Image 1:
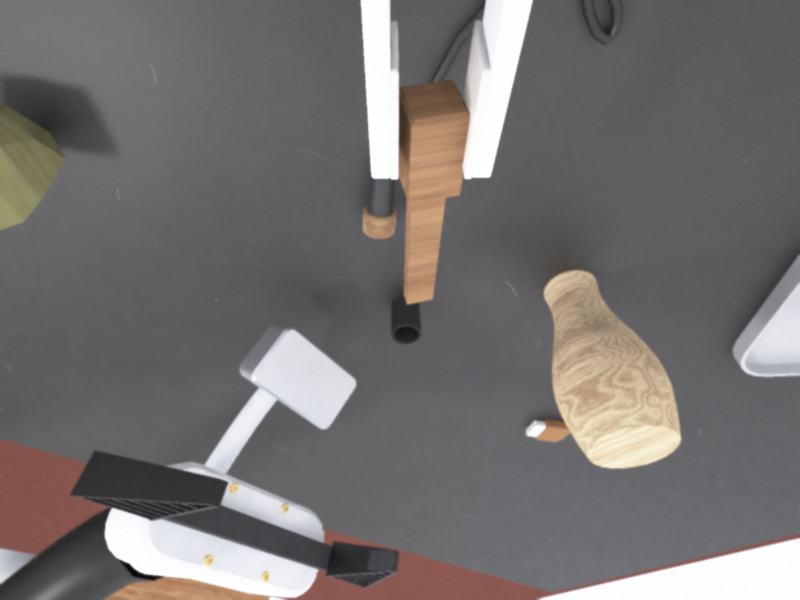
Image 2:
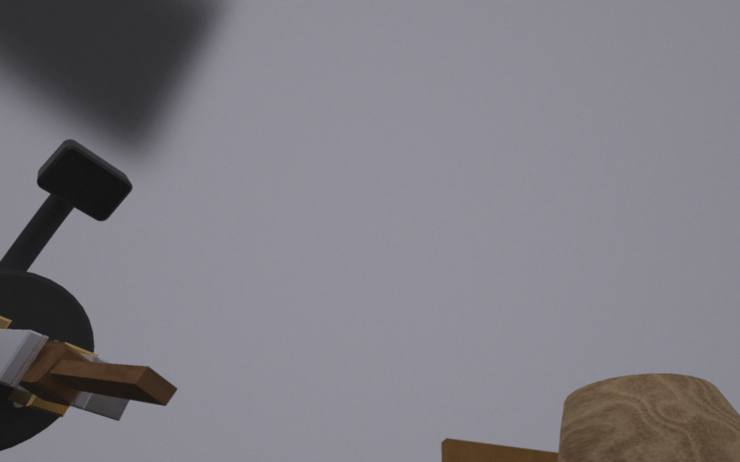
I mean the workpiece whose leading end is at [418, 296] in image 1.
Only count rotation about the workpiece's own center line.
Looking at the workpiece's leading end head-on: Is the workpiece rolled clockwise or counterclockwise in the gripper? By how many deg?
13° clockwise
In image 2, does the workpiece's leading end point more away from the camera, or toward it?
Toward
